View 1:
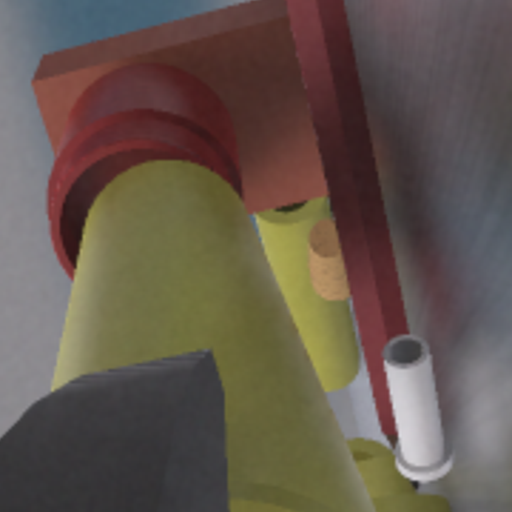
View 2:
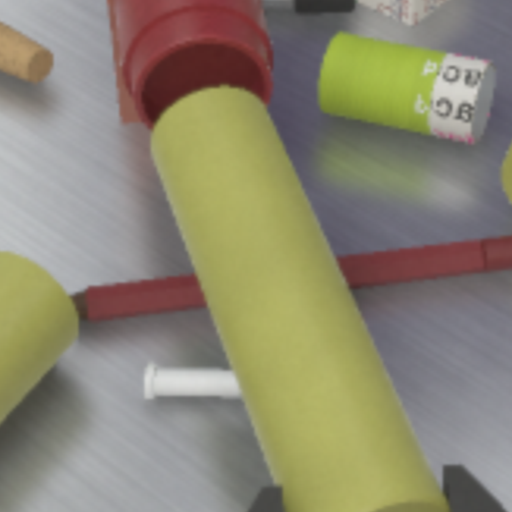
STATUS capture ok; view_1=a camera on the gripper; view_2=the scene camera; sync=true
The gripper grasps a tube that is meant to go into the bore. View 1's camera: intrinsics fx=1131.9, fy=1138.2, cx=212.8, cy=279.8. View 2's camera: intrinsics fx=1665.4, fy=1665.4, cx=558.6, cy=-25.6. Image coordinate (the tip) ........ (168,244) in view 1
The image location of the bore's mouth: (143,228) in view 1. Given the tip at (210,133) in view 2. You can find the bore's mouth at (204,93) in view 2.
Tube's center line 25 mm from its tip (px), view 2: (235,195)
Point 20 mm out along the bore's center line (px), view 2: (212,137)
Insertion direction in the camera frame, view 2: [-0.28, -0.54, 0.79]
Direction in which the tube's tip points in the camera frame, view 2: [-0.42, -0.58, 0.70]
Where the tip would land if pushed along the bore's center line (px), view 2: (205,108)
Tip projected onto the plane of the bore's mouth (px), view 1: (169,221)
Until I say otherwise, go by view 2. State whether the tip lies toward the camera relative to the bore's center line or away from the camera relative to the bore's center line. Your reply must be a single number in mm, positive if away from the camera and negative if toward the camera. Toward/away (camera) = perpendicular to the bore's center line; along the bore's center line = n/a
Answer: 5.4
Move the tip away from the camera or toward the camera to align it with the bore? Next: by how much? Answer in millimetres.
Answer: 5.4 mm toward
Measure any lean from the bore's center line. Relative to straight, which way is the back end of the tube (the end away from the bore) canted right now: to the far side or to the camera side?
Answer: Far side
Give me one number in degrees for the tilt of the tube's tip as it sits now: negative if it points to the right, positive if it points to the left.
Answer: +8°
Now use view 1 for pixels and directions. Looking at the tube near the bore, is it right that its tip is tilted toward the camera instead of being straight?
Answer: No
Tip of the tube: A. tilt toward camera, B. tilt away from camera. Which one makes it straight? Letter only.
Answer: A
